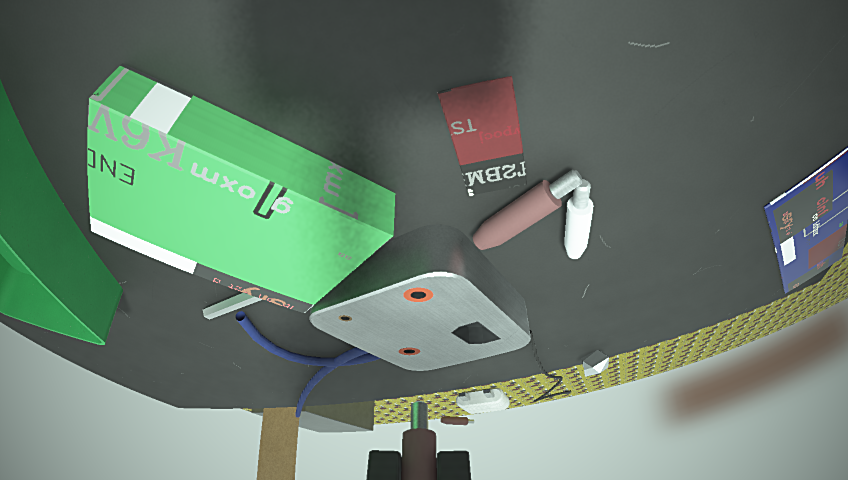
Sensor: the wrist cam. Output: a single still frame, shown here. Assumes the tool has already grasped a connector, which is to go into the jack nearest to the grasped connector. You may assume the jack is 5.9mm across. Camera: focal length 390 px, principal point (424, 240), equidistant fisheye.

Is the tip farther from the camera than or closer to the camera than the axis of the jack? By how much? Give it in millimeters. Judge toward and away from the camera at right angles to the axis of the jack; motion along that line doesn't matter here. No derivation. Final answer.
Closer, 0.1 mm
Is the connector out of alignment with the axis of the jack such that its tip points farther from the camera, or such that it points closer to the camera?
Farther
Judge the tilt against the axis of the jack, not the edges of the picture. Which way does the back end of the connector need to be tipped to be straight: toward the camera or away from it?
The back end needs to be tipped away from the camera.
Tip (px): (419, 403)
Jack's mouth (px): (418, 295)
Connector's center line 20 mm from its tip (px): (419, 461)
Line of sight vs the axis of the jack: 61°
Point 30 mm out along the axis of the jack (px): (419, 373)
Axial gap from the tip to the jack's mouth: 40.2 mm
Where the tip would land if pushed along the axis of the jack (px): (418, 294)
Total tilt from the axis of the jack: 14°
